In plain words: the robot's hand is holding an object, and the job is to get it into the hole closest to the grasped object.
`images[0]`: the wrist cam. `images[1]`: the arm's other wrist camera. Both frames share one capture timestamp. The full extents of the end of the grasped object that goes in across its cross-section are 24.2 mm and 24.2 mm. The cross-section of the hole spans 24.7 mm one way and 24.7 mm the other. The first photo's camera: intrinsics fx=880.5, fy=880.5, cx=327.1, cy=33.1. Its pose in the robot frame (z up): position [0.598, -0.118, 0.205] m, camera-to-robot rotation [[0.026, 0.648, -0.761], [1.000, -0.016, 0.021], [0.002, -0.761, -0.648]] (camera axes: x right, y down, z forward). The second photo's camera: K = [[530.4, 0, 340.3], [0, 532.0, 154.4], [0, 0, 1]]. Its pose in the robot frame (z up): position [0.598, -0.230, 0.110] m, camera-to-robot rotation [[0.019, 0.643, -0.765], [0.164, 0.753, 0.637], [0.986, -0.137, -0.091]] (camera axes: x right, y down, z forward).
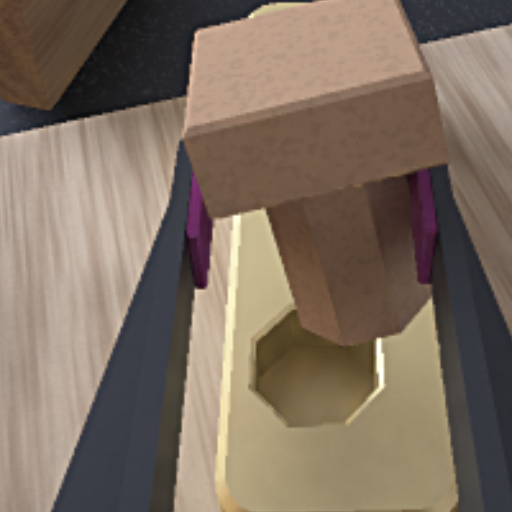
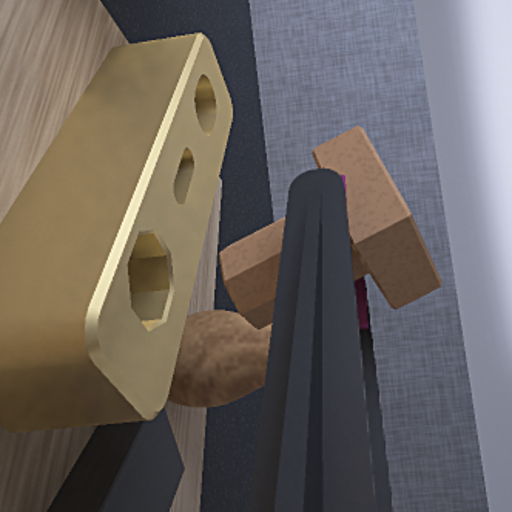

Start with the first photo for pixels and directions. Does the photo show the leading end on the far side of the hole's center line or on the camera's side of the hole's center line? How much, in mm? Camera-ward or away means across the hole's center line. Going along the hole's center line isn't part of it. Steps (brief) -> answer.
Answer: The first photo: leading end at (364, 296), hole at (316, 361)
The second photo: leading end at (240, 288), hole at (153, 278)
Let g be the gap along the axis, d the offset away from the first photo's camera, and s the offset to the right in the first photo
s ≈ 9.1 mm
In the first photo it looks 11.1 mm out along the axis: 0.49 g + 0.87 d - 0.04 s = 11.1
In the second photo it looks 23.5 mm out along the axis: 0.9 g + 0.29 d + 0.32 s = 23.5
Solving: g = 22.8 mm, d = 0.4 mm
Answer: 0.4 mm to the far side
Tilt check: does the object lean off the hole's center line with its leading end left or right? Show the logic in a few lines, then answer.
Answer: Leading end at (364, 296)
50 mm back along its center line: (302, 60)
If it were straight, that would be at (374, 104)
The difference has a component of 73.9 px left
At about 6.47 px/mm, that's 73.9 / 6.47 = 11.4 mm
Its rear end leans asin(11.4 / 50) = 13° that way, so its leading end points right
Answer: Right
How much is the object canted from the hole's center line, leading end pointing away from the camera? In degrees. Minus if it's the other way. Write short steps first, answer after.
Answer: If it were straight, the object would be seen about 33° from end-on
It's seen about 49° from end-on
Its rear end leans 49 - 33 = 16° away from the camera, so its leading end points towards the camera
Answer: -16
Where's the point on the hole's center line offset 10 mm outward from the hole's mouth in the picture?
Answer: (316, 334)
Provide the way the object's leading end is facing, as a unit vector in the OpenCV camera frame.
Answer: [0.22, 0.88, 0.41]
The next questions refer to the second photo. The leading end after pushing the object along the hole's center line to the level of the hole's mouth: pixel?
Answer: (165, 296)
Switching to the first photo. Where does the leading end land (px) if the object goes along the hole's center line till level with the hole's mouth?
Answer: (361, 360)
